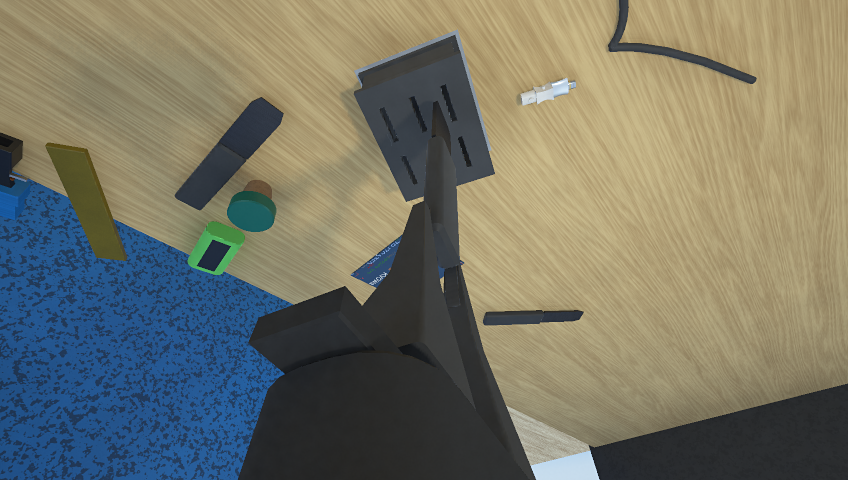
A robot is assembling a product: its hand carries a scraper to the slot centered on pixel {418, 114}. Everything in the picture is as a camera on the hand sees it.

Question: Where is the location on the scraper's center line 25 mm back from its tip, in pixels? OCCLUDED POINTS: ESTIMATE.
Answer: (442, 131)

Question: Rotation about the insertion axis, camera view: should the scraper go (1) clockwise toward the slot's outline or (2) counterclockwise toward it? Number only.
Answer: 1

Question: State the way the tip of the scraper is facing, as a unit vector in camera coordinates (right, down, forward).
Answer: [0.05, -0.64, 0.77]

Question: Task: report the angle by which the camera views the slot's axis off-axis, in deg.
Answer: 24.6

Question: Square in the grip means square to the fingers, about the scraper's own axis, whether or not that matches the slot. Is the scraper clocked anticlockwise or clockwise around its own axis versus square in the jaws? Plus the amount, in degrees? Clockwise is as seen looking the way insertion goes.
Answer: 3.6° clockwise

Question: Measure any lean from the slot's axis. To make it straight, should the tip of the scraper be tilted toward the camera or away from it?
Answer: The tip should be tilted 2.4° toward the camera.

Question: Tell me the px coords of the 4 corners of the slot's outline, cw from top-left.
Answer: (409, 98), (414, 96), (427, 130), (422, 132)

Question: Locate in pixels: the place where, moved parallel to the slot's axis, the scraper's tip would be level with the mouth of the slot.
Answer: (441, 108)

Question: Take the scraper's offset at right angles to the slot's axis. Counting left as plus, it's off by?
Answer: -15 mm

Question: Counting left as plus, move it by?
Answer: 15 mm

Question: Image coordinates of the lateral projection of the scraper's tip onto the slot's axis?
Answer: (418, 120)

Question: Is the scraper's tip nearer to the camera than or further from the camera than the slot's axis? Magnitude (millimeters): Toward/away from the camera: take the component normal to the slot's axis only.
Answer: 3 mm nearer

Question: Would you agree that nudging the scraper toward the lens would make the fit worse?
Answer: Yes

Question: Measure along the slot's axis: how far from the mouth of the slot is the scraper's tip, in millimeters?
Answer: 9 mm

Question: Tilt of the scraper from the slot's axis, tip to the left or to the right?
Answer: right

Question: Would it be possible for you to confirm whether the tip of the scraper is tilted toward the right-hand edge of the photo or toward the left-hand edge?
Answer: It is tilted toward the right-hand edge.

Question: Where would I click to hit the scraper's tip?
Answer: (442, 114)

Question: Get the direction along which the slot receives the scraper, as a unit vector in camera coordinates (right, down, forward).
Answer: [-0.02, -0.67, 0.74]
